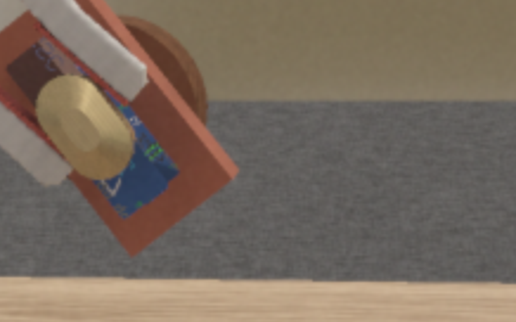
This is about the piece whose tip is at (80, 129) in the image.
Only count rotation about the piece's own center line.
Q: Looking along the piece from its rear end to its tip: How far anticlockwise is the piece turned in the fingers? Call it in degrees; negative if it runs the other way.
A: 11

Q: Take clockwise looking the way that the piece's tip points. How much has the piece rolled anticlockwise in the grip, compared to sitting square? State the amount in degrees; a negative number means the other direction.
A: 11

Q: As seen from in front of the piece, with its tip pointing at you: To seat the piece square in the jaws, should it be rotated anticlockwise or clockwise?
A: Anticlockwise

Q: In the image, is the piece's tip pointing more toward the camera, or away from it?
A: Toward
